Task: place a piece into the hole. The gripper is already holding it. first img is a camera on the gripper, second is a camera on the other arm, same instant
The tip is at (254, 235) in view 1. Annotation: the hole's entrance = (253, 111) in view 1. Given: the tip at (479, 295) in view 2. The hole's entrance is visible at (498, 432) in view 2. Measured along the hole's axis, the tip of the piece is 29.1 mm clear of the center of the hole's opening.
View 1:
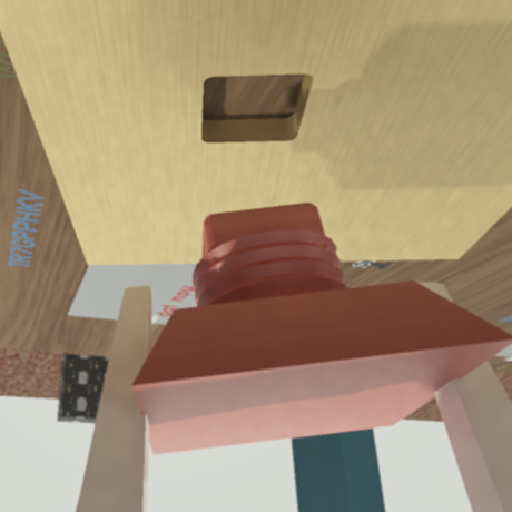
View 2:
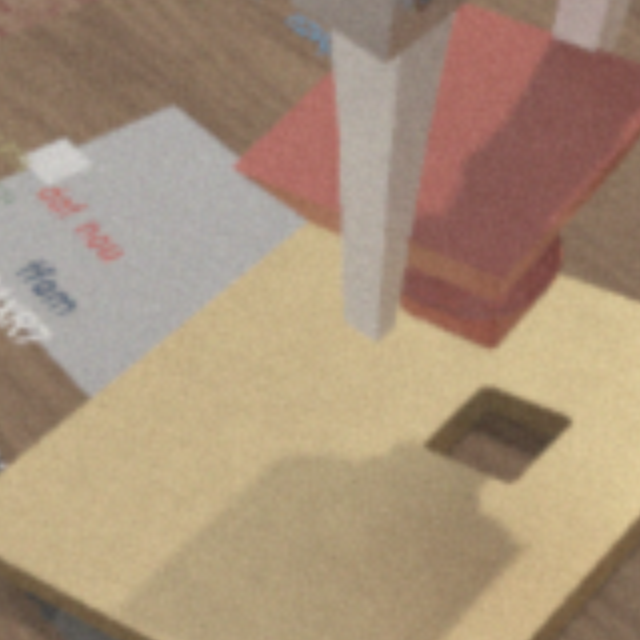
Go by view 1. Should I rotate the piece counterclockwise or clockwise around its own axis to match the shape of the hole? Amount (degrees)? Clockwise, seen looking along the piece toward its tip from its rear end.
0 deg
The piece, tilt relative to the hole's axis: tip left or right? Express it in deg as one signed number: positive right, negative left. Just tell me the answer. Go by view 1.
-7
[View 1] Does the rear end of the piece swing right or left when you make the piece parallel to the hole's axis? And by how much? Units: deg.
left, 7 deg
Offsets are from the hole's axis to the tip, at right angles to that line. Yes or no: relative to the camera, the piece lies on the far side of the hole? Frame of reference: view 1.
Yes
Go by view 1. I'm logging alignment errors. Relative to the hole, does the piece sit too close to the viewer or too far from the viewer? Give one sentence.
It sits too far from the viewer.
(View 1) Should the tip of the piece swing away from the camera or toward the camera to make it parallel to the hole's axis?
toward
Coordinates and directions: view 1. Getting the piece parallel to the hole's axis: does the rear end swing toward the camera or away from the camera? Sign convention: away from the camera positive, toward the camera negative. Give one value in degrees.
2
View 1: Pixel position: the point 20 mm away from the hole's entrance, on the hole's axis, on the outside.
(259, 189)
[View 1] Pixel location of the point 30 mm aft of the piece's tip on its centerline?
(286, 380)
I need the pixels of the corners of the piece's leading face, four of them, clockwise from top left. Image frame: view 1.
(205, 214), (314, 201), (296, 253), (202, 265)
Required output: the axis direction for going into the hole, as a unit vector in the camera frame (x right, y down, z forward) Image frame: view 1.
[0.00, -0.90, 0.43]
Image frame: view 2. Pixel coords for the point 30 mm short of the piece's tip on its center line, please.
(461, 151)
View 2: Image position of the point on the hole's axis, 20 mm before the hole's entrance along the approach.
(490, 347)
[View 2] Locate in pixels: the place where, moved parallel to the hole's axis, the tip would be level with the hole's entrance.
(490, 423)
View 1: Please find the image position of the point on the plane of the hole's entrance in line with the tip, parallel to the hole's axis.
(245, 119)
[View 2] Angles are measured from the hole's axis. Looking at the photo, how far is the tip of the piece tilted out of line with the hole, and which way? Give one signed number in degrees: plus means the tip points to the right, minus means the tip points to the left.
2°
